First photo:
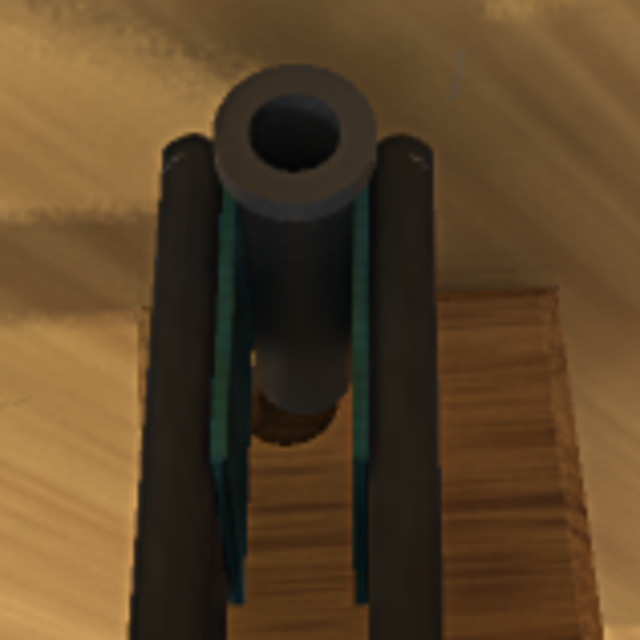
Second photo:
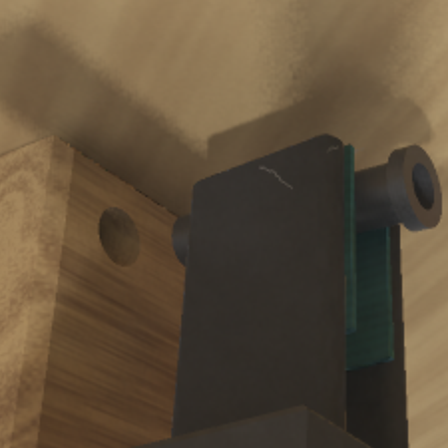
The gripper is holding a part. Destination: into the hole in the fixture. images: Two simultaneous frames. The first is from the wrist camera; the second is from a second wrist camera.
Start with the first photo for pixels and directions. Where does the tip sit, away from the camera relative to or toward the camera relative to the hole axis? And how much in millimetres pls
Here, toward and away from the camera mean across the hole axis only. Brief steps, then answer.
The first photo: tip at (304, 369), hole at (287, 399)
The second photo: tip at (189, 242), hole at (119, 236)
Let g be the gap along the axis, d the offset away from the first photo's camera, and s the offset to the right in the first photo
s ≈ 1.4 mm
In the first photo it looks 2.0 mm out along the axis: 0.47 g + 0.88 d - 0.01 s = 2.0
In the second photo it looks 7.7 mm out along the axis: 0.79 g + 0.35 d + 0.5 s = 7.7
Solving: g = 10.3 mm, d = -3.2 mm
=> Toward, 3.2 mm

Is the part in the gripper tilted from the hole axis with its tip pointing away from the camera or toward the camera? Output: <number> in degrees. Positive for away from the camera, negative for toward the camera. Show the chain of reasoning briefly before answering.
Tip at (304, 369)
30 mm back along its center line: (295, 148)
If it were straight, that would be at (291, 119)
The difference has a component of 28.8 px toward the camera
At about 14.25 px/mm, that's 28.8 / 14.25 = 2.0 mm
Its tail end leans asin(2.0 / 30) = 4° that way, so its tip points away from the camera
=> +4

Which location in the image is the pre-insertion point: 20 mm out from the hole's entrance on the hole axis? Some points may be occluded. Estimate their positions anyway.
(277, 260)

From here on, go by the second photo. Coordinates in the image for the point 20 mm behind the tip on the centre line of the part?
(330, 208)

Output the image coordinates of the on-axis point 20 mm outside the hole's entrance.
(249, 193)

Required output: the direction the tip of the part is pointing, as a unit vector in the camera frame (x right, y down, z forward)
[-0.85, 0.21, 0.48]

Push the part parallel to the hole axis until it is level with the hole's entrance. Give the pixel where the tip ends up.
(125, 262)

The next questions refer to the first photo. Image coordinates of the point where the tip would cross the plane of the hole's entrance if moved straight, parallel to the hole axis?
(308, 434)
